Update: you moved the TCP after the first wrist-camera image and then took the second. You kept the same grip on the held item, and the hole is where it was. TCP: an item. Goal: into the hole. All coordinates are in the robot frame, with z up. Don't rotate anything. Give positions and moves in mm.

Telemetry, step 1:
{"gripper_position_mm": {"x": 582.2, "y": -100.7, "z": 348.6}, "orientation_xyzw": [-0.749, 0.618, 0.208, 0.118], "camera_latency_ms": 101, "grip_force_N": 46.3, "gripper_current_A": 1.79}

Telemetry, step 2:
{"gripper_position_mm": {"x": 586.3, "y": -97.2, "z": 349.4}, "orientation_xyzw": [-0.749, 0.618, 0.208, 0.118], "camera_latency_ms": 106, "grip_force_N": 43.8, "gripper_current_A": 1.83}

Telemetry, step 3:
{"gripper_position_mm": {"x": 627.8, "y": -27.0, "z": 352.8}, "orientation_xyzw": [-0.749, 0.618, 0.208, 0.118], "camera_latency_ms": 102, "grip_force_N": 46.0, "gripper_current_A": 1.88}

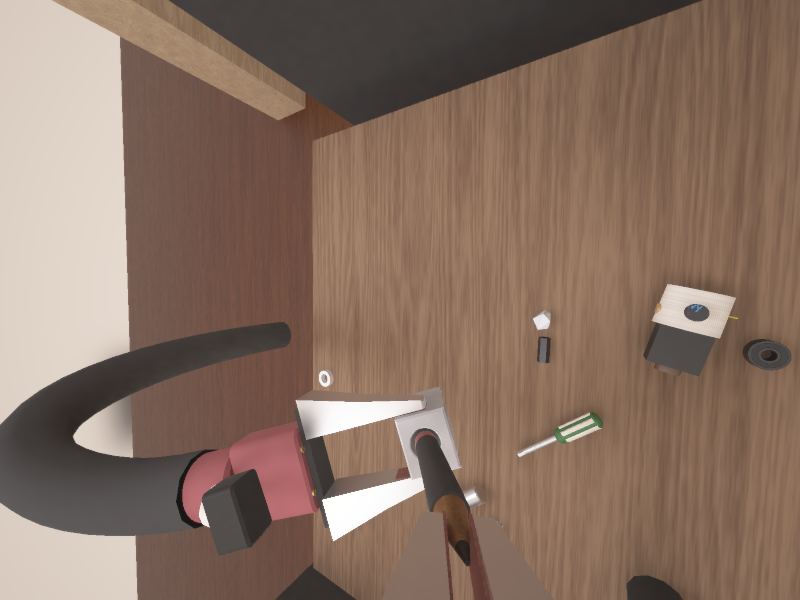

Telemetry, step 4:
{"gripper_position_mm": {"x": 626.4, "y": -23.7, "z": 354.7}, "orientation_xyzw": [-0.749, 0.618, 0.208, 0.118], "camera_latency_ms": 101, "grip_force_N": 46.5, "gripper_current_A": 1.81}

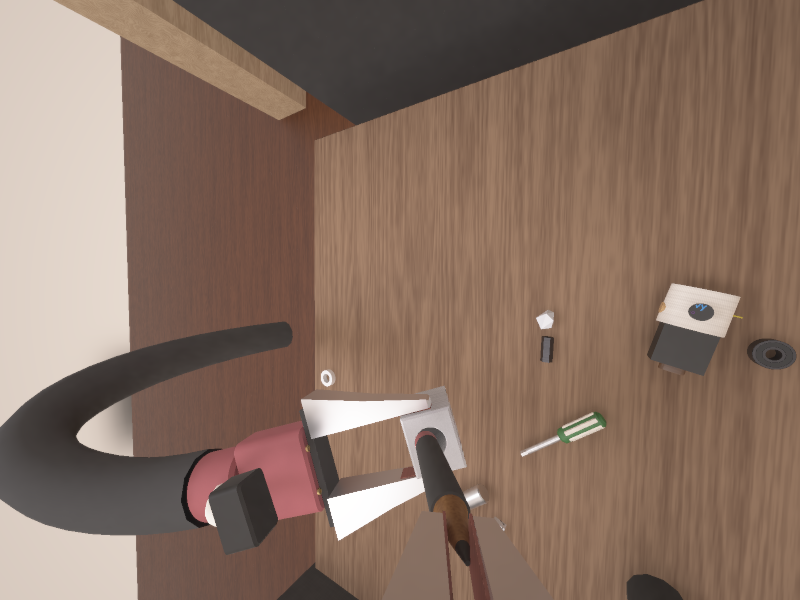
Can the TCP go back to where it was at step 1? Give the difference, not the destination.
{"x": -44.2, "y": -77.0, "z": -6.1}
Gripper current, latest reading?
1.81 A
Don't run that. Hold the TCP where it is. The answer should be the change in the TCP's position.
{"x": 0.0, "y": 0.0, "z": 0.0}
